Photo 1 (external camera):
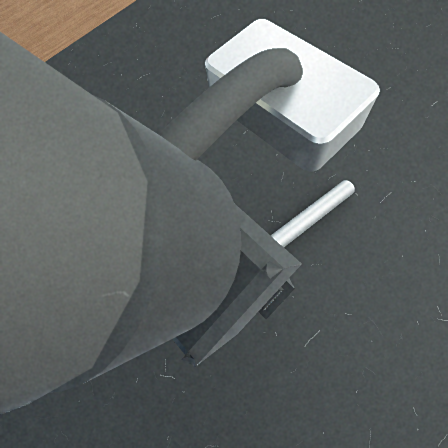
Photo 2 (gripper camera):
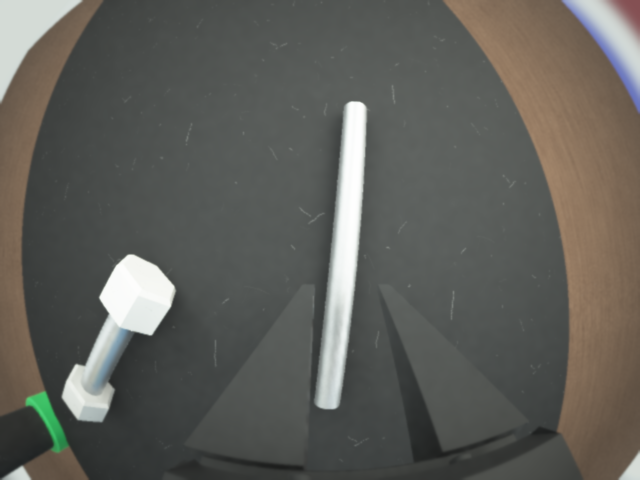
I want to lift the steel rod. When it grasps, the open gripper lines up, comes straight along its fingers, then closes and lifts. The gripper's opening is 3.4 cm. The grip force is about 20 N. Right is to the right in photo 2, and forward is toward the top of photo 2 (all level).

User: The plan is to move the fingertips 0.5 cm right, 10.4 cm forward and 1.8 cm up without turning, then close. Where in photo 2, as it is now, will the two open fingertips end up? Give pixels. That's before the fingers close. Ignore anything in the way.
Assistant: [323, 98] and [382, 101]

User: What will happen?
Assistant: The fingers miss it, and close on air.

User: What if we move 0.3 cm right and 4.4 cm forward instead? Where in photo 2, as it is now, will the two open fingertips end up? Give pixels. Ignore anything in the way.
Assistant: [320, 206] and [381, 207]
